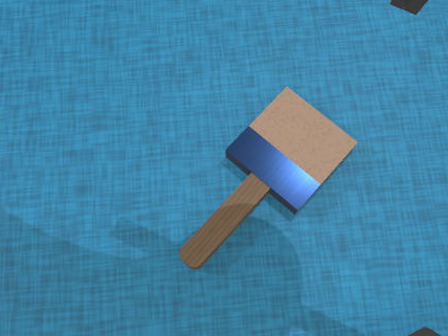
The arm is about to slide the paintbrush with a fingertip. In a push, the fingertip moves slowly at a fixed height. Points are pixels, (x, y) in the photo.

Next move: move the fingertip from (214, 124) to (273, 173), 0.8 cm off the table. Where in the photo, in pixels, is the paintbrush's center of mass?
(271, 170)

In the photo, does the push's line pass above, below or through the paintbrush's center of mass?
Through it

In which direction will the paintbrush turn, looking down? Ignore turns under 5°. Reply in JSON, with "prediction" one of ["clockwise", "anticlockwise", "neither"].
{"prediction": "neither"}
